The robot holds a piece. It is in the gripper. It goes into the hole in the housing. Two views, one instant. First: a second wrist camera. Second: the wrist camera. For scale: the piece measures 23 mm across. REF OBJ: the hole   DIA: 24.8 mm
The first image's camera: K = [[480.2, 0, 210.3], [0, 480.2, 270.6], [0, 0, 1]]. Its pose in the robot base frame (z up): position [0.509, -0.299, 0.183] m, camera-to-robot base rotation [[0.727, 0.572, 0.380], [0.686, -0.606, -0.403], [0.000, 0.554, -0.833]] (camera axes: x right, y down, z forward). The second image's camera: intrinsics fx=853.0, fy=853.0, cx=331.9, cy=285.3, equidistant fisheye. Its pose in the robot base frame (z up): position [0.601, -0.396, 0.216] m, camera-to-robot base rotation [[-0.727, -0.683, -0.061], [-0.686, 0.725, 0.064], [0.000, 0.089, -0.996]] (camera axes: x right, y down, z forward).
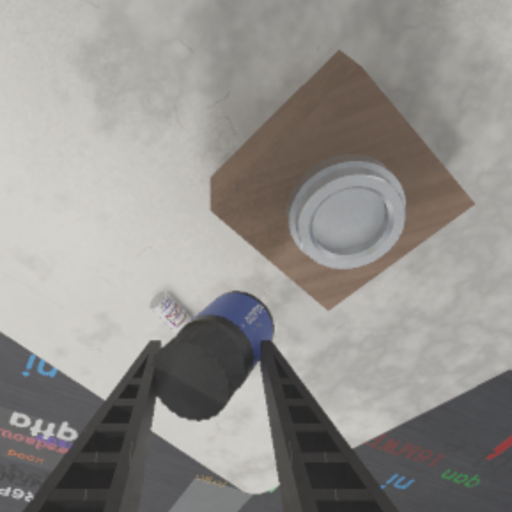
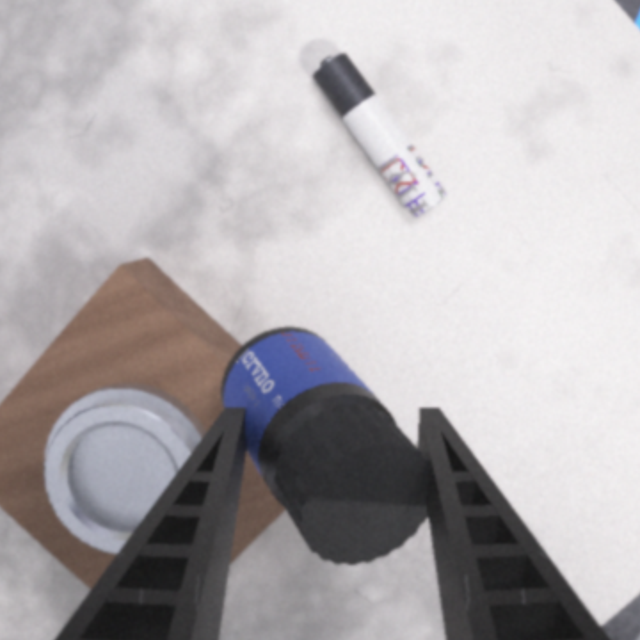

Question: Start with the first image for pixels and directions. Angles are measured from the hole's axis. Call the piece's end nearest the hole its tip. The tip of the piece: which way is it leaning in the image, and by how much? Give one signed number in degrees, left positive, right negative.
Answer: -16°
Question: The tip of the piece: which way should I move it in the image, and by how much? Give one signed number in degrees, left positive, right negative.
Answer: 16°
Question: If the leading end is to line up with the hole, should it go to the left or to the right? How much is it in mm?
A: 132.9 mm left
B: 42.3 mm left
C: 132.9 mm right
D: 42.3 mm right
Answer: D
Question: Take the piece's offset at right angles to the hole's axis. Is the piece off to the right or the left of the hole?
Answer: It's off to the left.
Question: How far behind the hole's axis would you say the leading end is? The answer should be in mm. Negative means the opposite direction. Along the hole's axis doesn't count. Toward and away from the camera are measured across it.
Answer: 14.7
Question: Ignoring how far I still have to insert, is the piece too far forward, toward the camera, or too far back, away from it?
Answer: It's too far back.
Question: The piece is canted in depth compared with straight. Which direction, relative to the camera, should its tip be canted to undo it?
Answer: Toward the camera
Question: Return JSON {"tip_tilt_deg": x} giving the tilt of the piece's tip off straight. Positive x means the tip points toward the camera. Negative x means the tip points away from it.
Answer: {"tip_tilt_deg": -23}
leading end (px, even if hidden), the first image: (242, 322)
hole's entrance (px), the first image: (351, 225)
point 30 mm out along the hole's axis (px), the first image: (378, 276)
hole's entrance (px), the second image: (119, 482)
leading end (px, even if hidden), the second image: (277, 378)
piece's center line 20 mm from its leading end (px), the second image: (315, 432)
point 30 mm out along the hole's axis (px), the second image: (81, 531)
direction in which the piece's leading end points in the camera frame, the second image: [-0.37, -0.35, 0.86]
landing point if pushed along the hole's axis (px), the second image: (282, 362)
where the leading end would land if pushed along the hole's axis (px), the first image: (239, 291)
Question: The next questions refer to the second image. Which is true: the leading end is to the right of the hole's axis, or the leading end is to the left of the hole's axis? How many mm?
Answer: right, 35.8 mm
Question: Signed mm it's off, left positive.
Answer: -35.8 mm
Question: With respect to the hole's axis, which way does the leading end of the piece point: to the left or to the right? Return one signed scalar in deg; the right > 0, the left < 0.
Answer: -22
